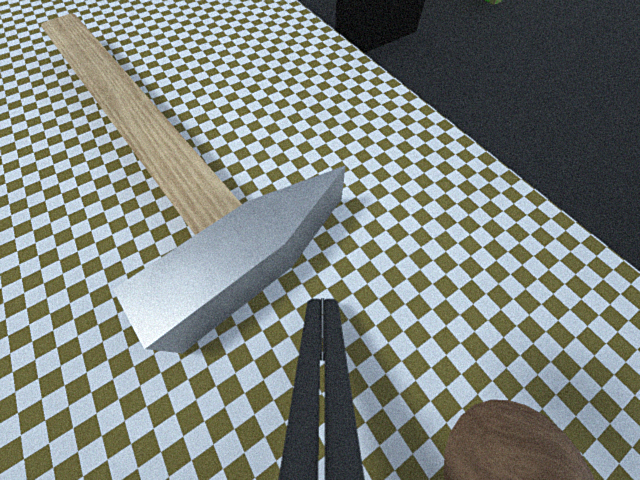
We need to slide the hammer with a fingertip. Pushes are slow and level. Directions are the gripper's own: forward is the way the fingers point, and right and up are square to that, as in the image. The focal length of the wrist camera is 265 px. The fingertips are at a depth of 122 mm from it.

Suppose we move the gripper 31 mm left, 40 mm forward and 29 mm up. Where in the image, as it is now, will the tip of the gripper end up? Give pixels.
(266, 209)

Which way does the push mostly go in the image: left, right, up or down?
up

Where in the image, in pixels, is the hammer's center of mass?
(220, 233)

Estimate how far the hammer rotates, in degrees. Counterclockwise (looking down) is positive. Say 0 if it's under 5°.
28
